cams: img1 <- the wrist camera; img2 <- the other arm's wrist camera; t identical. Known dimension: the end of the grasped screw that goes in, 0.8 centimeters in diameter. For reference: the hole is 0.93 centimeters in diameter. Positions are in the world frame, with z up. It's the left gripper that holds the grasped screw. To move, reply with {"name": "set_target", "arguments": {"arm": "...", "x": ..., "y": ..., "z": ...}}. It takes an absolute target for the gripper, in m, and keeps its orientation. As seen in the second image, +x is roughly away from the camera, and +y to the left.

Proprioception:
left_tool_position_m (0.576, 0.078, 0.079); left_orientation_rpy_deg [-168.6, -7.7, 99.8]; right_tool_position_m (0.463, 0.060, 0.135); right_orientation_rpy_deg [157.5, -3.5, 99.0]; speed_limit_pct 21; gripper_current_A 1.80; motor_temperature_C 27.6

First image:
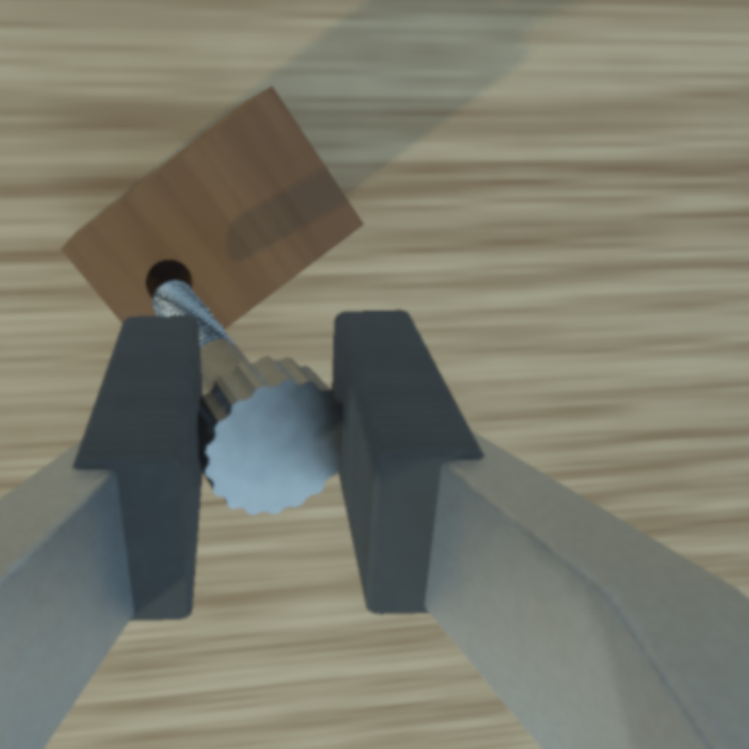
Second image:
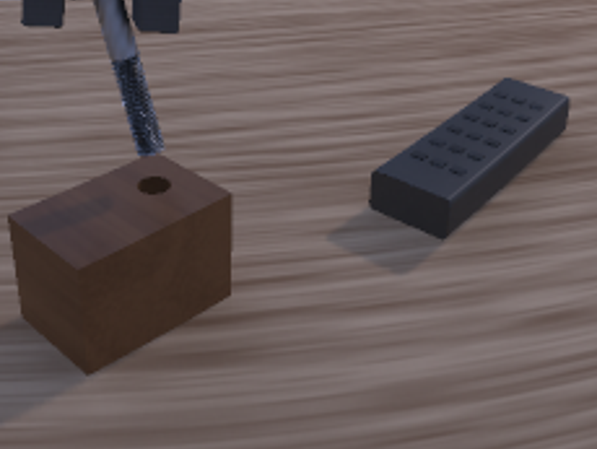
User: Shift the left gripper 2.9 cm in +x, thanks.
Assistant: {"name": "set_target", "arguments": {"arm": "left", "x": 0.605, "y": 0.078, "z": 0.079}}
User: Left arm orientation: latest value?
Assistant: [-168.6, -7.7, 99.8]
